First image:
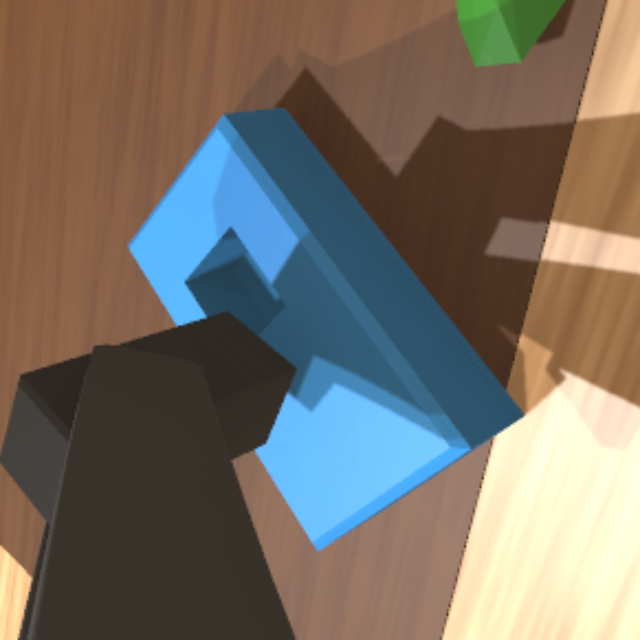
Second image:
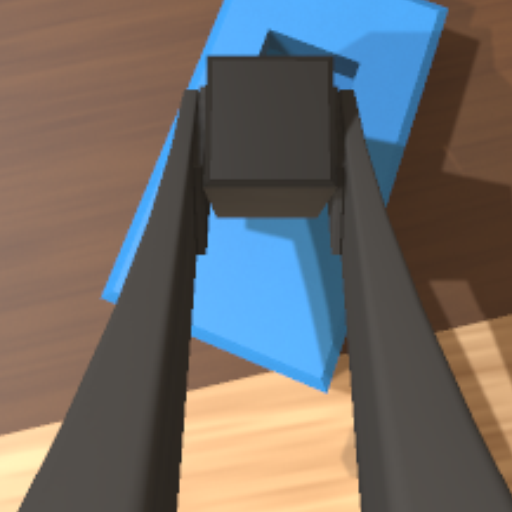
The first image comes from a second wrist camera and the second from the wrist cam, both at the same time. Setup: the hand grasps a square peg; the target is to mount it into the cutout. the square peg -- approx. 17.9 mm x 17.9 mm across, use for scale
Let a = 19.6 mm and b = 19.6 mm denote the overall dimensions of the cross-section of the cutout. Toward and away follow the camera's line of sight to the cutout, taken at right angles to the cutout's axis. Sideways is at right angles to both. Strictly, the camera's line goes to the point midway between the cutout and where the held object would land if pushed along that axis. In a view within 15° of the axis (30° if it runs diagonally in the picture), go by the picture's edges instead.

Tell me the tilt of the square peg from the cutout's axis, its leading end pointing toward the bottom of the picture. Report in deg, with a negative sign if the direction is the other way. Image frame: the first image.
0

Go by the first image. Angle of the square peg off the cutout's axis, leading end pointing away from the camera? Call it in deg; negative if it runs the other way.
1

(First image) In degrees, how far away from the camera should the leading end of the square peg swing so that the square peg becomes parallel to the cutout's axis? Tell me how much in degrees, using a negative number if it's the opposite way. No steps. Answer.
-1

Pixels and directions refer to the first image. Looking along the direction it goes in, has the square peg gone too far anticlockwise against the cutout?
Yes

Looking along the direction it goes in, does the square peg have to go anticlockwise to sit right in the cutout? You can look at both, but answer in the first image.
No

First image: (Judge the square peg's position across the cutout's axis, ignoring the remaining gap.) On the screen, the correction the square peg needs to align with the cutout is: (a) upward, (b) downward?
(a) upward

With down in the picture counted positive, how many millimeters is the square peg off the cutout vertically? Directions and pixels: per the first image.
15.9 mm

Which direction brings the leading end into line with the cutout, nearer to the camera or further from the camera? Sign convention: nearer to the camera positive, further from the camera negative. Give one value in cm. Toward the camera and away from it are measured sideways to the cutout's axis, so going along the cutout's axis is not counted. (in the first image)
-0.56

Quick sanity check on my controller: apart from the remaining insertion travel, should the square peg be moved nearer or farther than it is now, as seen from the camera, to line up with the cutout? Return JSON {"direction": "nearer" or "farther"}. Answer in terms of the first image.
{"direction": "farther"}
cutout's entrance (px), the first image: (232,293)
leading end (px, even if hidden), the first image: (250,375)
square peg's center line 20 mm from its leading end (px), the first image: (173,404)
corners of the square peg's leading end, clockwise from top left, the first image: (233,316), (295,368), (267,435), (209,382)
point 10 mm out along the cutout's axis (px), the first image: (197,303)
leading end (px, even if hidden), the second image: (266,167)
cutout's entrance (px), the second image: (297,91)
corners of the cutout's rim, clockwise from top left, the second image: (268,28), (360,62), (327,156), (233,120)
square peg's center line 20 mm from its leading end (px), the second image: (267,150)
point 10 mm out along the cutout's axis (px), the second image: (298,79)
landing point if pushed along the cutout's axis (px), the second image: (266,173)
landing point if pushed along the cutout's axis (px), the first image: (279,364)

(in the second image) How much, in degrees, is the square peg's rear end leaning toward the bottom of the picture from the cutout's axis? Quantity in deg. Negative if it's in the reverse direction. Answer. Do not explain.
0

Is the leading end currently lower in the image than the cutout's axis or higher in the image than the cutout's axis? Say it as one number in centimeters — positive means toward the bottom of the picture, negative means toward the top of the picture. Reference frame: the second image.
1.58

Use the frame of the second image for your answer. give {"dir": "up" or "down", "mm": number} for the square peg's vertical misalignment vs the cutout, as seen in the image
{"dir": "down", "mm": 15.8}
